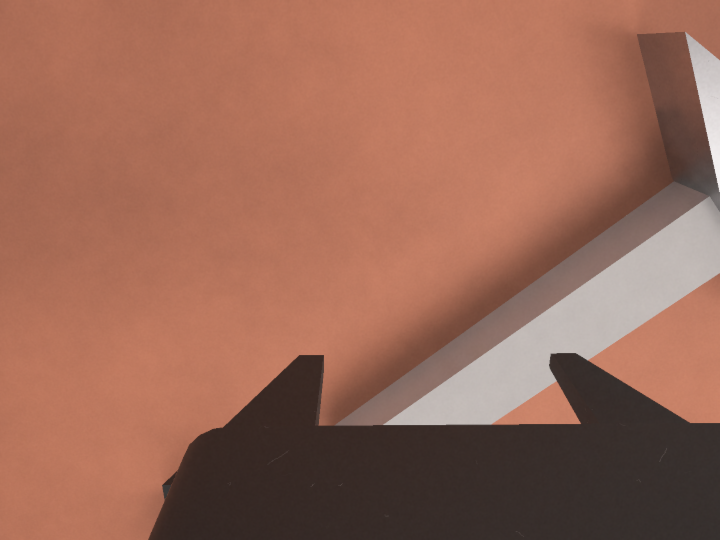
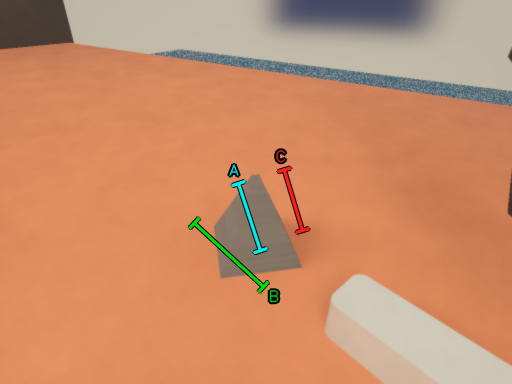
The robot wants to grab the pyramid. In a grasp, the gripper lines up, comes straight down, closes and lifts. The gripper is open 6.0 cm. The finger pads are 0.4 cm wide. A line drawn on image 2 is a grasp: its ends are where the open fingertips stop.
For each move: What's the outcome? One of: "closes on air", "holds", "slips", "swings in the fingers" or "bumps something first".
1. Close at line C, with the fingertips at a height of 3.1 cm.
closes on air
